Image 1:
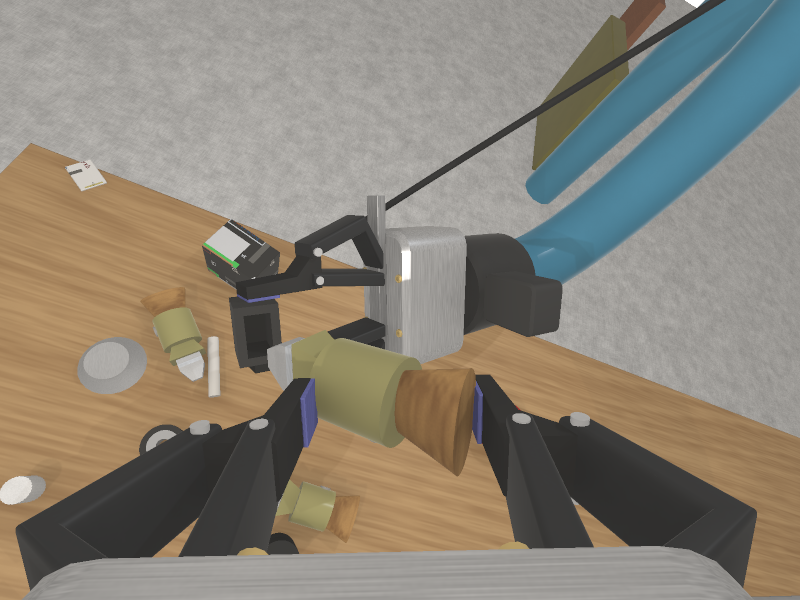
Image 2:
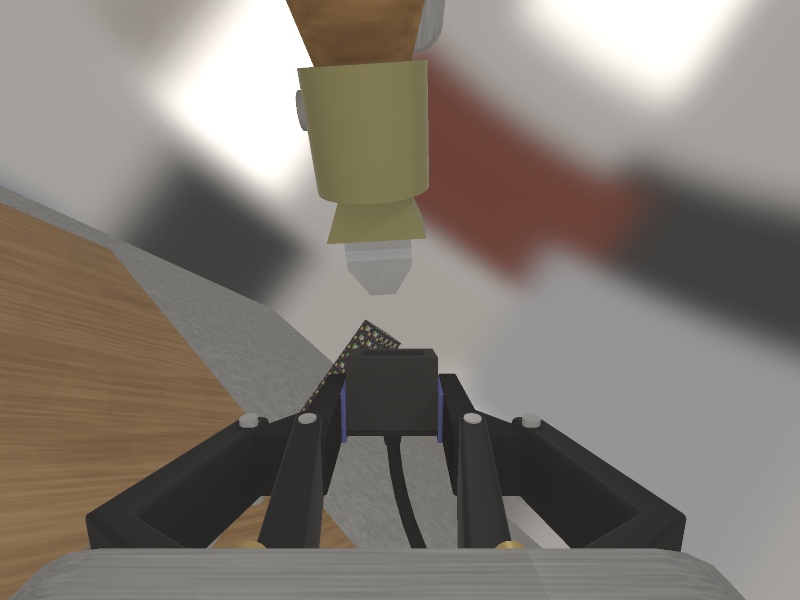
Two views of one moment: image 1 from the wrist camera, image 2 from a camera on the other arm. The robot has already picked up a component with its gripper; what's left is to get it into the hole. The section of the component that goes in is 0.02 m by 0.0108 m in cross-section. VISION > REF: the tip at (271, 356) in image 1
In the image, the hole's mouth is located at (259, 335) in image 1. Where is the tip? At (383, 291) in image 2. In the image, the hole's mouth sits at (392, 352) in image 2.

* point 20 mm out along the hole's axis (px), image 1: (266, 349)
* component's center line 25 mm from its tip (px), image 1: (315, 371)
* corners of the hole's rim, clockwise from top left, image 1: (243, 316), (270, 312), (274, 354), (248, 358)
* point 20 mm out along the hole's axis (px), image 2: (392, 294)
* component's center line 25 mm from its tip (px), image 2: (376, 220)
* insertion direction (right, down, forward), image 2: [0.00, 1.00, 0.01]
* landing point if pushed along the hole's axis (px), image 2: (383, 353)
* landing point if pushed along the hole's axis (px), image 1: (264, 341)

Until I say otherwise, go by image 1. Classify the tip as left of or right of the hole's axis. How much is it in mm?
1 mm right

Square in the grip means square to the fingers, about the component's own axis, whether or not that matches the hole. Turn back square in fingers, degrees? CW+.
-5°

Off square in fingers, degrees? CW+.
+5°

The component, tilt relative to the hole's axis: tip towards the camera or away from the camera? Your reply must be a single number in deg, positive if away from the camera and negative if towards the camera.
-14

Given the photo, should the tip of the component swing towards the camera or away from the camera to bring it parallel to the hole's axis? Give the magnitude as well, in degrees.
14° away

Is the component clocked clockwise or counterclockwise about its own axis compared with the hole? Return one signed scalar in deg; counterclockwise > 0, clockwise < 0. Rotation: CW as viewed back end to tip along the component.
0

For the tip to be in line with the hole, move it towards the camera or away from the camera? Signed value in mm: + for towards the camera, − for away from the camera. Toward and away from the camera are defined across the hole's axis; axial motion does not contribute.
4

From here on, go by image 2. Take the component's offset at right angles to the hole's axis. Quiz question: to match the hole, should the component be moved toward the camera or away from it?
Away from it

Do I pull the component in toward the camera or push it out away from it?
Push it out away from the camera, 2 mm.
